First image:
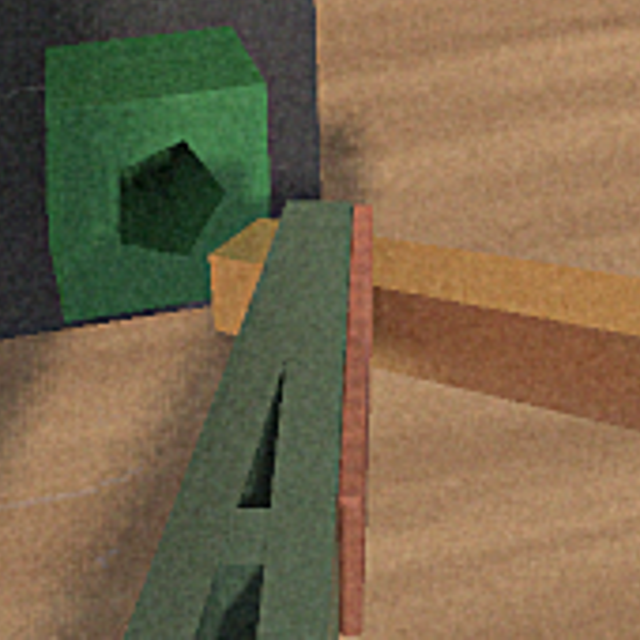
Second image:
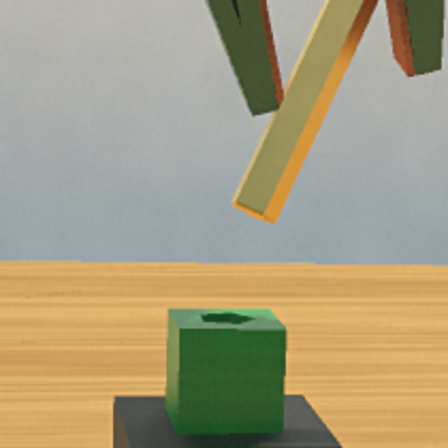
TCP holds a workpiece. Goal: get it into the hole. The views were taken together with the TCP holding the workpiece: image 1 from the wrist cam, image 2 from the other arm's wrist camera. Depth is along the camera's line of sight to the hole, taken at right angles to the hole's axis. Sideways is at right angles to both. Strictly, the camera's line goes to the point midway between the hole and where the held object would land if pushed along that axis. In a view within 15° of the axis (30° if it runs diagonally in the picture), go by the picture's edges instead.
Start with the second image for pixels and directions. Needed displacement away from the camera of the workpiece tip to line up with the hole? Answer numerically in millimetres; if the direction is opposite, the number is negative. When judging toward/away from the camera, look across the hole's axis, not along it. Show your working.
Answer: The second image: tip at x=251, y=213, hole at x=226, y=318
The first image: tip at x=246, y=279, hole at x=167, y=200
Let g be the gap along the axis, d the offset away from the second image's camera, and s the offset to the right in the second image
s ≈ 3.3 mm
In the second image it looks 15.9 mm out along the axis: 0.98 g + 0.2 d = 15.9
In the first image it looks 7.0 mm out along the axis: 0.37 g - 0.82 d + 0.43 s = 7.0
Solving: g = 16.1 mm, d = 0.5 mm
Final answer: -0.5
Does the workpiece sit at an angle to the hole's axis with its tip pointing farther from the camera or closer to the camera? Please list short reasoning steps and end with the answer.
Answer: If it were straight, the workpiece would be seen about 82° from end-on
It's seen about 97° from end-on
Its tail end leans 97 - 82 = 15° farther from the camera, so its tip points closer to the camera
Final answer: closer
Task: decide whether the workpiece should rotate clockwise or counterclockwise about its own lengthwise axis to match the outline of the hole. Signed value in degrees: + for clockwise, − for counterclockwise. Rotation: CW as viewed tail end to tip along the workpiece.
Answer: -2
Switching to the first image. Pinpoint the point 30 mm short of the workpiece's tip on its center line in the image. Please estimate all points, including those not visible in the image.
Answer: x=538, y=338
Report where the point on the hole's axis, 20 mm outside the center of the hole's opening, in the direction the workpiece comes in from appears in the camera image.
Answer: x=208, y=310
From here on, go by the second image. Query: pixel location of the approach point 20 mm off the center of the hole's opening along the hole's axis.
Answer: x=230, y=187
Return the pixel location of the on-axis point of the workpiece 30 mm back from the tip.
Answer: x=334, y=34
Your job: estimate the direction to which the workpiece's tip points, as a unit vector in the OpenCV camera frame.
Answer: [-0.42, 0.91, -0.03]
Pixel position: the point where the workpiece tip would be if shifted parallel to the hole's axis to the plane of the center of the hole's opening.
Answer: x=247, y=318
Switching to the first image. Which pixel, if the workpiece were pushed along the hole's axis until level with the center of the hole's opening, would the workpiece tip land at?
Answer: x=209, y=194
